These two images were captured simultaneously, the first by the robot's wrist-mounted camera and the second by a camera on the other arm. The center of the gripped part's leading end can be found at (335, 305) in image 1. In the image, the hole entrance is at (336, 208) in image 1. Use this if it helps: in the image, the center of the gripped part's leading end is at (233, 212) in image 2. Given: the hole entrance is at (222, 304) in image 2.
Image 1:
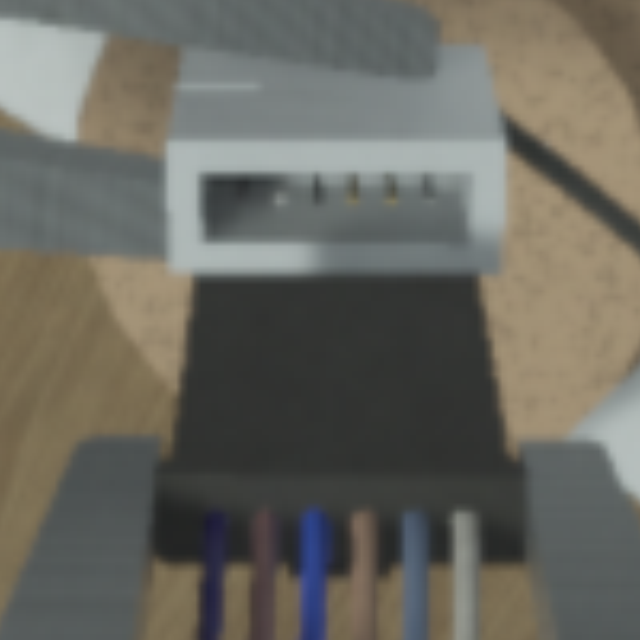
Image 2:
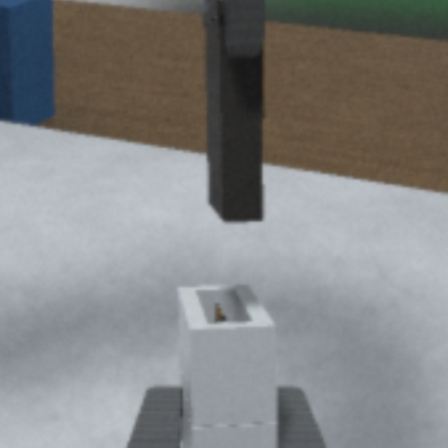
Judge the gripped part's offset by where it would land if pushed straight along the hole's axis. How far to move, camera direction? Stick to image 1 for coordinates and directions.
1.9 mm toward the camera.
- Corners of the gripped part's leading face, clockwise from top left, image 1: (193, 269), (479, 270), (477, 339), (193, 339)
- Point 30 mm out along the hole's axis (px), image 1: (340, 388)
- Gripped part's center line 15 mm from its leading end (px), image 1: (338, 403)
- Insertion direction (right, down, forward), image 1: [0.00, -0.22, 0.98]
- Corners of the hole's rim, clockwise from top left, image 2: (195, 290), (234, 288), (253, 321), (207, 323)
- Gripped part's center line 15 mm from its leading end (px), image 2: (231, 109)
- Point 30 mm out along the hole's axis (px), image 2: (218, 98)
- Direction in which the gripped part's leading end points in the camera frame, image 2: [0.02, 1.00, 0.04]
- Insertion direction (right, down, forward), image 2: [0.02, 1.00, 0.04]
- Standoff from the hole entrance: 13.4 mm
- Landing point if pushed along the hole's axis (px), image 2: (235, 304)
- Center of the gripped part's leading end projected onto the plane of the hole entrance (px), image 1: (334, 231)
